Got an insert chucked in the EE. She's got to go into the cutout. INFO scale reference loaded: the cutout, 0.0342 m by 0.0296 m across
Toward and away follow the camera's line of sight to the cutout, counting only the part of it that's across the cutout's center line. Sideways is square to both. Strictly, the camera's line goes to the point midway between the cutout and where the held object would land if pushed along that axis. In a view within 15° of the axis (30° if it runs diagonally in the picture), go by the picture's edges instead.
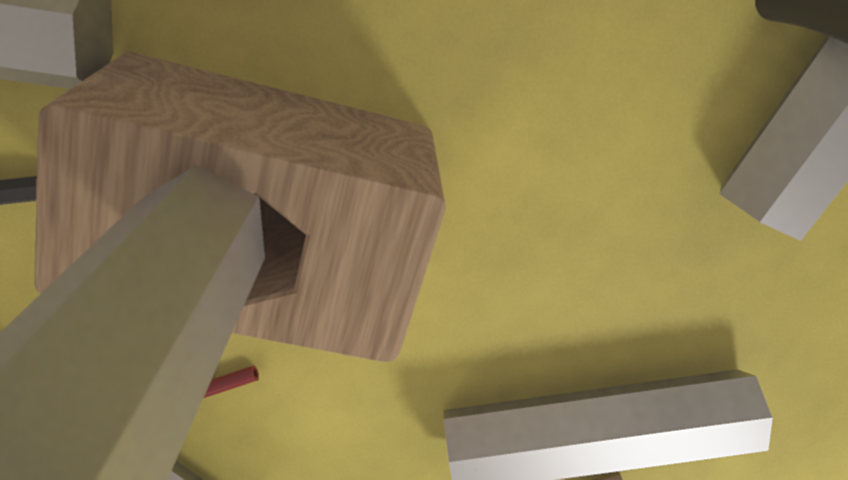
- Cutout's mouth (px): (244, 252)

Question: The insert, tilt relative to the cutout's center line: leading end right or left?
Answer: Right

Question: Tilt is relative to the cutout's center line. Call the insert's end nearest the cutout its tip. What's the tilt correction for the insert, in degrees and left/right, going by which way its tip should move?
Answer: 3° left
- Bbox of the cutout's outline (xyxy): [184, 196, 304, 303]

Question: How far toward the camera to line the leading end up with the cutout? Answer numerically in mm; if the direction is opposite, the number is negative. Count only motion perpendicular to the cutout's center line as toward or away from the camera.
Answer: -4.9

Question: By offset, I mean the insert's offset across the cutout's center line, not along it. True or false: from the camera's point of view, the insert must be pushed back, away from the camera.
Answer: True
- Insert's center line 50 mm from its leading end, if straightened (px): (142, 348)
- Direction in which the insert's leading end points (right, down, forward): [-0.04, -0.38, 0.92]
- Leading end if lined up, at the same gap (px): (240, 261)
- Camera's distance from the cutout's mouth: 18.8 cm

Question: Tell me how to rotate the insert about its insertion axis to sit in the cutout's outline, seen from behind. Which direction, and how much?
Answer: Clockwise, 15 degrees
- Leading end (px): (204, 228)
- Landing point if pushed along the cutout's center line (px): (208, 220)
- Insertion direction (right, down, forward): [-0.05, -0.46, 0.88]
